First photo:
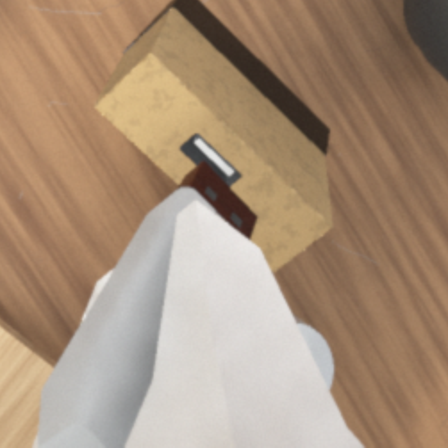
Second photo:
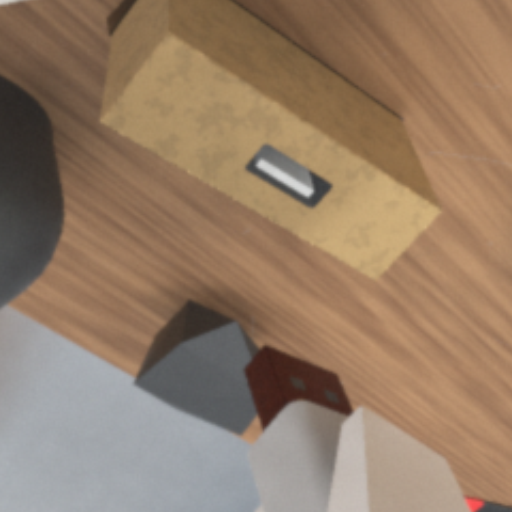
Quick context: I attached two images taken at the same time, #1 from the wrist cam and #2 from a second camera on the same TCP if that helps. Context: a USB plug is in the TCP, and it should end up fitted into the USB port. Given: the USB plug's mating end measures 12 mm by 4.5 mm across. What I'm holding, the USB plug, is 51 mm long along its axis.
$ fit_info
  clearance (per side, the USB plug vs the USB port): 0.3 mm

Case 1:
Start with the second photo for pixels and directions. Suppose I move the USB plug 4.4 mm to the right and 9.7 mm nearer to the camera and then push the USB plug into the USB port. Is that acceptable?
No. Tilt the USB plug's rear end 8 degrees to the left, pivoting on its leading end. Then make that move, and push it straight in.
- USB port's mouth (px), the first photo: (210, 162)
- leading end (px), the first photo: (221, 196)
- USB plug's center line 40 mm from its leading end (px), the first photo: (136, 386)
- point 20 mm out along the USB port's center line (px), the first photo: (200, 218)
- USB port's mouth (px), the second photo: (289, 177)
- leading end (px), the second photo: (291, 371)
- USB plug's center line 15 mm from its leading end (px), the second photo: (325, 462)
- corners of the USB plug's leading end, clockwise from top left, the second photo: (263, 342), (338, 373), (316, 398), (241, 369)
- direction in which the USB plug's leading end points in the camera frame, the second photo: [-0.33, -0.51, 0.79]
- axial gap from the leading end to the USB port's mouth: 29.1 mm
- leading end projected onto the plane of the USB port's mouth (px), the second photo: (270, 236)
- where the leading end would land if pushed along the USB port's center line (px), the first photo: (232, 116)
